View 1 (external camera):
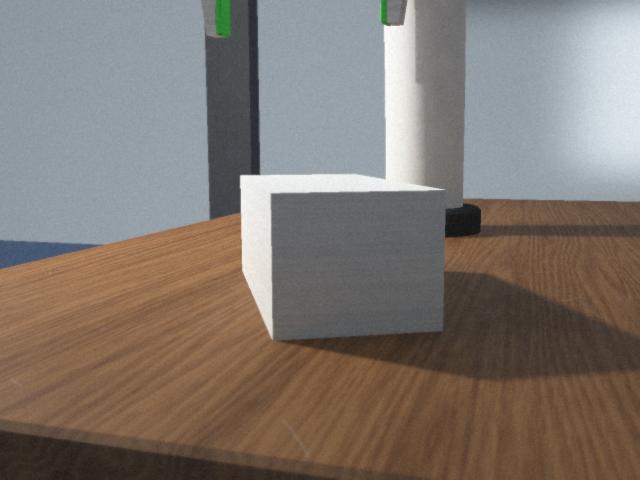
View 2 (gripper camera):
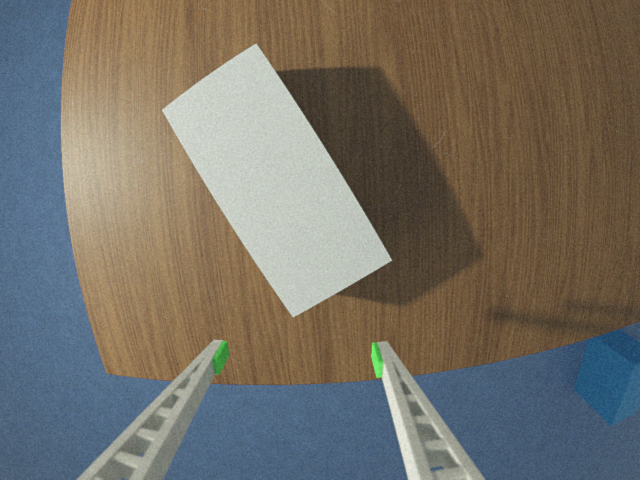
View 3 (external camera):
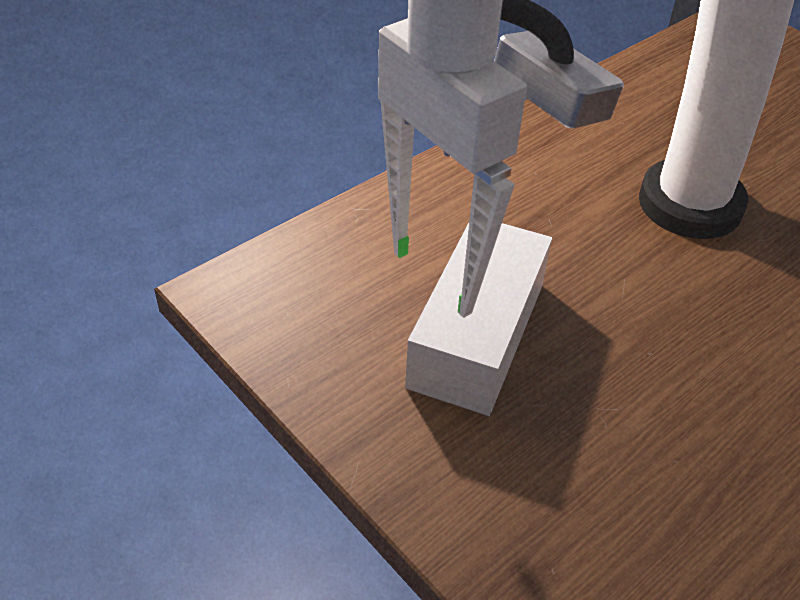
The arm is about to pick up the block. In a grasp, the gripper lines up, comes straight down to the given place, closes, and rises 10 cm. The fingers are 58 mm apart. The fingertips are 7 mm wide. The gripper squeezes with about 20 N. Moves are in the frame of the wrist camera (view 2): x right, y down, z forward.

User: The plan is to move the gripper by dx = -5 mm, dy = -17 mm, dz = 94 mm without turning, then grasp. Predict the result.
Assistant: It slips out as the fingers close.
